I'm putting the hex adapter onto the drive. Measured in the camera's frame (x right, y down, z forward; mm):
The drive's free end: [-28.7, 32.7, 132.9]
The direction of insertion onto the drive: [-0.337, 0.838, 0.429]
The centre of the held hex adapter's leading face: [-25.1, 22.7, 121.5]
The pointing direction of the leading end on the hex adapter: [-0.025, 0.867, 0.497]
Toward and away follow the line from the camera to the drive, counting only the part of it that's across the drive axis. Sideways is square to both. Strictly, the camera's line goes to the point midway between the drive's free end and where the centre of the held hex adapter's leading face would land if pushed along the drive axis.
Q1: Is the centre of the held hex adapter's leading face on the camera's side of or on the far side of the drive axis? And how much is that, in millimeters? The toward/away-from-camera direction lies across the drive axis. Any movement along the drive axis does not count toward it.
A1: Camera's side, 5.6 mm
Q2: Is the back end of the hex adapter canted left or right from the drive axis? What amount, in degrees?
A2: Left, 18.1°
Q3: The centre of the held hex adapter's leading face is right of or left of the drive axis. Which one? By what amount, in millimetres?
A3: Left, 1.3 mm
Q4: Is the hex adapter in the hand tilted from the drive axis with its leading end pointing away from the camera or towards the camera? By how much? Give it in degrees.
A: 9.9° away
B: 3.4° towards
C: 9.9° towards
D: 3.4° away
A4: D
